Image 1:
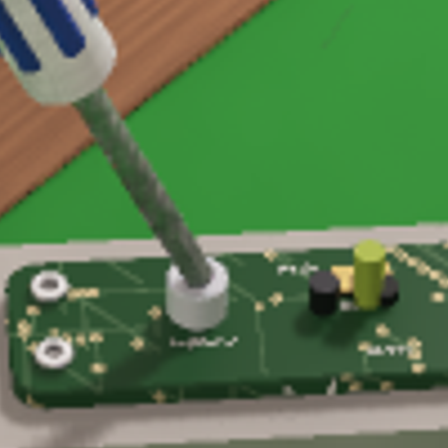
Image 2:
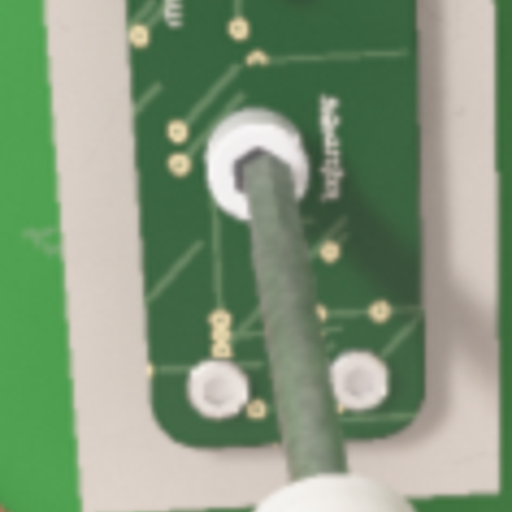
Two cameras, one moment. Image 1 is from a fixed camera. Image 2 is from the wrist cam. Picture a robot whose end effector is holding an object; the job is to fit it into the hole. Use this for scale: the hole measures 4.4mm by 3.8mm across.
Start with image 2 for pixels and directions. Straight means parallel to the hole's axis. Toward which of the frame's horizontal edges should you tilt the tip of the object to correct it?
Toward the bottom edge

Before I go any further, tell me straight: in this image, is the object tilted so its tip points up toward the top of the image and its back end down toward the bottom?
Yes

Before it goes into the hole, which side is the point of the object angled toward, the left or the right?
It's angled toward the left.

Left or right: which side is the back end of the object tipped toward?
Right

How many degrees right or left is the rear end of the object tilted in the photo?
3.4° right.

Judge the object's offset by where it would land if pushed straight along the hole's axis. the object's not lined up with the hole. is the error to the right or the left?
to the right

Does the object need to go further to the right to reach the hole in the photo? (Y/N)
N
